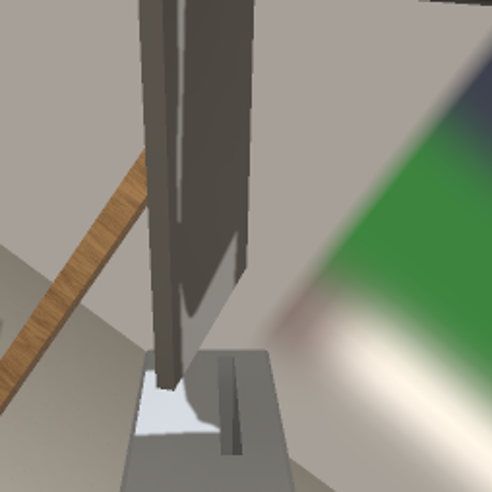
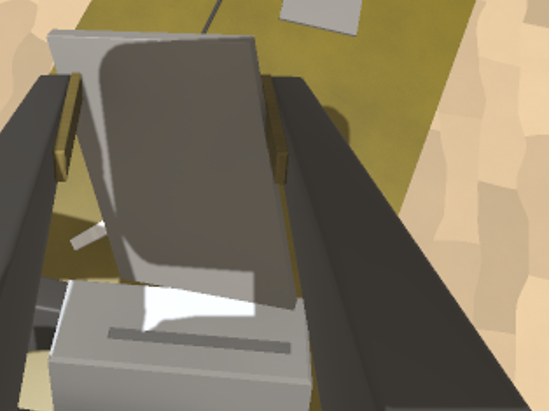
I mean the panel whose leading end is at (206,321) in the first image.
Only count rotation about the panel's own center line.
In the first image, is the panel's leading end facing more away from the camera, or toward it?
Away
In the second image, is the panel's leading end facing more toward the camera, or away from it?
Away
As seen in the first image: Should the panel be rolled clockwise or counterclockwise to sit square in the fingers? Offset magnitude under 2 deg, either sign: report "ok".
Counterclockwise
